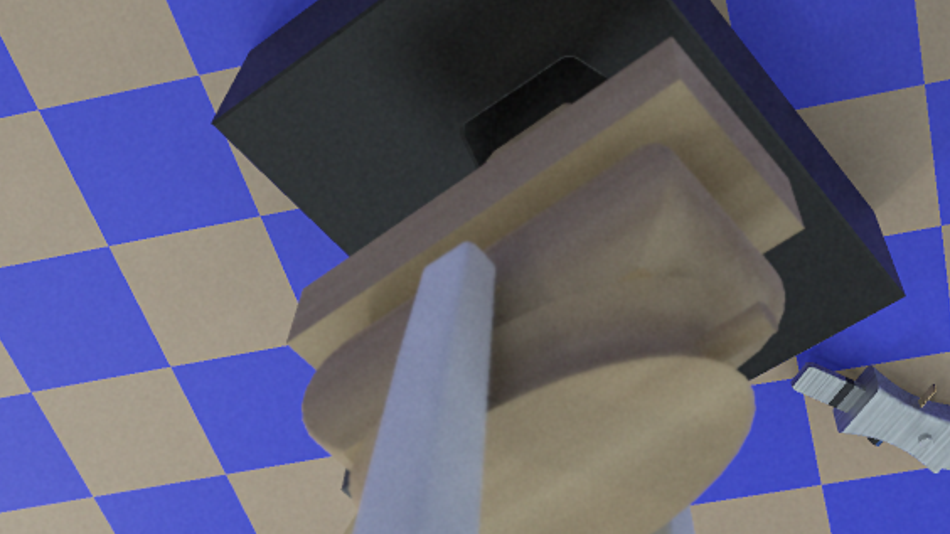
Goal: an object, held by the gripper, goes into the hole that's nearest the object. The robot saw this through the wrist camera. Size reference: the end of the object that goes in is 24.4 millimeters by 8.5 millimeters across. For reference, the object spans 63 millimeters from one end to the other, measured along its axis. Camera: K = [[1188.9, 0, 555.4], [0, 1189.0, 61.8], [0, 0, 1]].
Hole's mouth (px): [532, 113]
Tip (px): [541, 142]
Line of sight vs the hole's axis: 30.3 degrees
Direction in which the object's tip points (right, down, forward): [0.00, -0.45, 0.89]
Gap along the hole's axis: 9.8 mm
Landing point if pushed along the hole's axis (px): [543, 106]
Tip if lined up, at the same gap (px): [529, 149]
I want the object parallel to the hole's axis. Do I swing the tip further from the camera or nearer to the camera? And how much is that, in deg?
Nearer, 0.9 degrees
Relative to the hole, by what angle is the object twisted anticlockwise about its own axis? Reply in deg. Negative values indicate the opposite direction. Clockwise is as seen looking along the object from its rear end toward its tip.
0.6
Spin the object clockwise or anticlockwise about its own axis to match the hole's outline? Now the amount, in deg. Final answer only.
Clockwise, 0.6 degrees
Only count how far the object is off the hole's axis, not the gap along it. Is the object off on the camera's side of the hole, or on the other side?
the camera's side
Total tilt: 1.4 degrees
